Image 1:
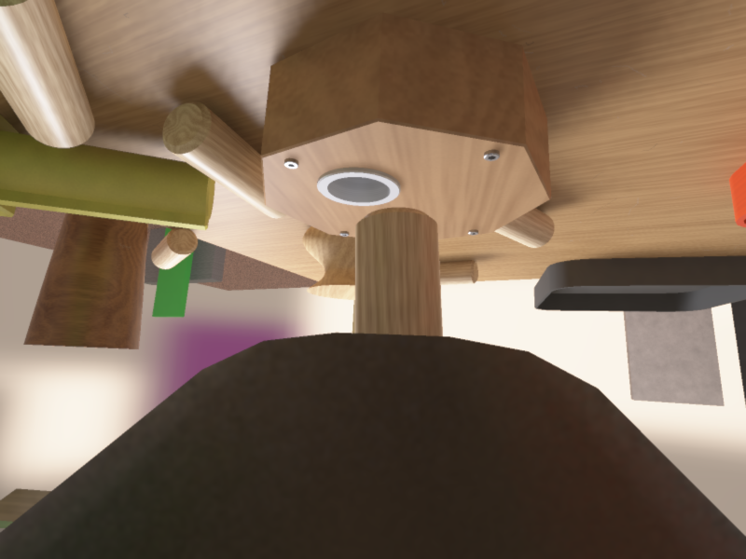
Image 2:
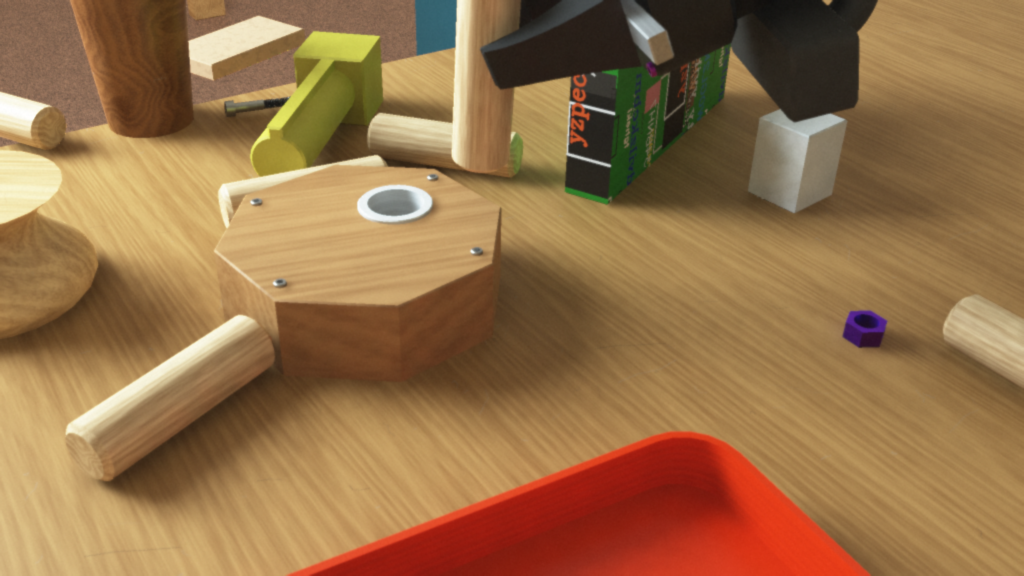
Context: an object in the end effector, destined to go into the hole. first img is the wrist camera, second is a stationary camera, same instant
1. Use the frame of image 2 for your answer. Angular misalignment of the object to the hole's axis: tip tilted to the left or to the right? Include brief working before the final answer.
Tip at [480, 161]
50 mm back along its center line: [487, 22]
If it were straight, that would be at [481, 20]
The difference has a component of 6.6 px to the right
At about 3.15 px/mm, that's 6.6 / 3.15 = 2.1 mm
Its tail end leans asin(2.1 / 50) = 2° that way, so its tip points to the left
So: Left

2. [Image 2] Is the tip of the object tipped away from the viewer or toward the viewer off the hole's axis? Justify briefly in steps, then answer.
Tip at [480, 161]
50 mm back along its center line: [487, 22]
If it were straight, that would be at [481, 20]
The difference has a component of 2.5 px toward the viewer
At about 1.09 px/mm, that's 2.5 / 1.09 = 2.3 mm
Its tail end leans asin(2.3 / 50) = 3° that way, so its tip points away from the viewer
So: Away

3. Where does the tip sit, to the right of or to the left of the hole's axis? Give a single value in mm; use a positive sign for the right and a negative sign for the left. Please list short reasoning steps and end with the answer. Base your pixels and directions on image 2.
Tip at [480, 161], hole at [395, 202]
Gap along the axis ≈ 19.9 mm
Pushed straight in, it lands at [480, 212]
Its miss has a component of 84.7 px to the right
Scale that way ≈ 2.81 px/mm
Offset = 84.7 / 2.81 = 30.1 mm
So: 30.1

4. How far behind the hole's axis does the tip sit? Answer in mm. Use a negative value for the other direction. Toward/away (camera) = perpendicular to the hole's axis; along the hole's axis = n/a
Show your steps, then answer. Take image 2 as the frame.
Image 2: tip at [480, 161], hole at [395, 202]
Image 1: tip at [396, 220], hole at [358, 190]
Let g be the gap along the axis, d the offset away from image 2's camera, and s the offset to the right in image 2
s ≈ 30.1 mm
In image 2 it looks 12.9 mm out along the axis: 0.88 g + 0.48 d - 0.02 s = 12.9
In image 1 it looks 9.4 mm across the axis (right is positive): -1.0 d + 0.04 s = 9.4
Solving: g = 19.8 mm, d = -8.2 mm
So: -8.2
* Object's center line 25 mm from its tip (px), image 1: [398, 323]
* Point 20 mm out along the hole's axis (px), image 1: [355, 250]
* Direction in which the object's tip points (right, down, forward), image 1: [-0.01, -0.97, 0.25]
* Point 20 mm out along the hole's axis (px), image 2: [393, 151]
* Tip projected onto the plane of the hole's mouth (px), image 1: [398, 145]
